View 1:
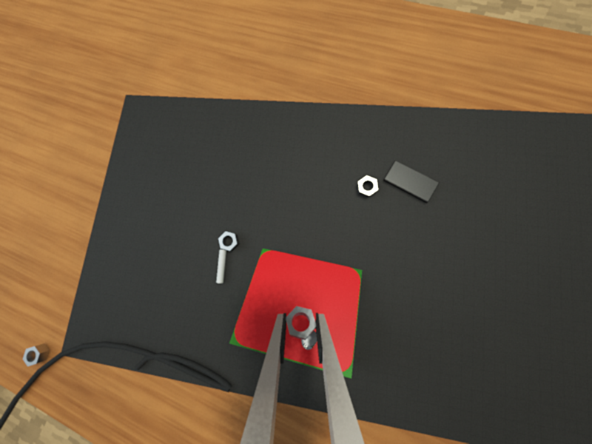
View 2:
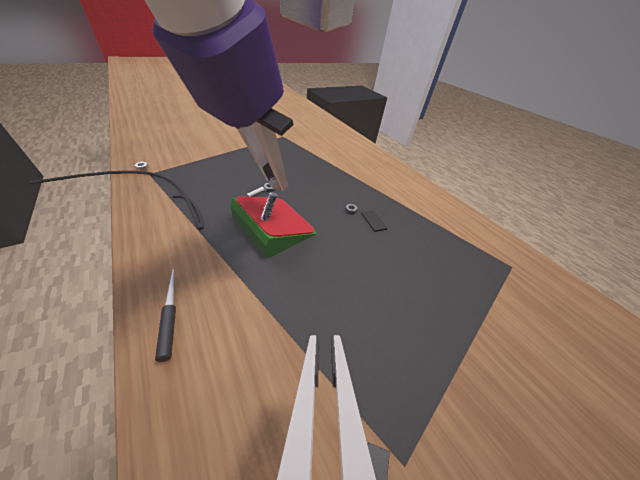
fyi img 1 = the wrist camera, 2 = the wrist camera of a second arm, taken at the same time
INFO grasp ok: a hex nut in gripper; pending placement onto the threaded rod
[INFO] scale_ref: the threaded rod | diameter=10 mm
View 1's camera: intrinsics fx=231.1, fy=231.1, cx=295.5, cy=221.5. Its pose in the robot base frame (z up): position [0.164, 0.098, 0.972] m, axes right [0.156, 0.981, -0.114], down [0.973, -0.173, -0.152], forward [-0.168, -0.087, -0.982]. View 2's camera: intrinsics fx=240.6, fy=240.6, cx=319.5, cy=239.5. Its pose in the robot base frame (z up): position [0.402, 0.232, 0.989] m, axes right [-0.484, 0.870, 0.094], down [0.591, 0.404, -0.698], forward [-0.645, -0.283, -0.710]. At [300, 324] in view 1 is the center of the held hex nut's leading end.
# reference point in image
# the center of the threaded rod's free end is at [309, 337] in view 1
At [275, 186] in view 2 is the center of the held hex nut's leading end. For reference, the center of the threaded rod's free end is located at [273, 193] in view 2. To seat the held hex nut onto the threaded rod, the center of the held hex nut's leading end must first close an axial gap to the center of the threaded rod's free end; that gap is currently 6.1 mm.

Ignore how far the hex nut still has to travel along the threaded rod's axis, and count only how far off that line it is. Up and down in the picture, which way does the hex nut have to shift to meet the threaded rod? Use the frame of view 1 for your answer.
Down

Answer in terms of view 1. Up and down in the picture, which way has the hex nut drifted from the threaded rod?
Up

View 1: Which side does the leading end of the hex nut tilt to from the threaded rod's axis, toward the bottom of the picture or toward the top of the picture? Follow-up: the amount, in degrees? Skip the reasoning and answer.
down, 1°
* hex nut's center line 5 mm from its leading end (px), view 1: [300, 322]
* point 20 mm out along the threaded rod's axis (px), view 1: [310, 333]
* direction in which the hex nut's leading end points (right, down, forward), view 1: [0.02, 0.54, 0.84]
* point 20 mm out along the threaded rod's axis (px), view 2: [279, 178]
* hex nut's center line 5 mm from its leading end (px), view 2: [277, 183]
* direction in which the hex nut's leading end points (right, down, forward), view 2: [-0.40, 0.81, 0.43]
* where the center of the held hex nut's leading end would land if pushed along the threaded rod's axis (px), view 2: [274, 191]
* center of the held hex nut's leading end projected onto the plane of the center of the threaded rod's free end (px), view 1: [300, 325]
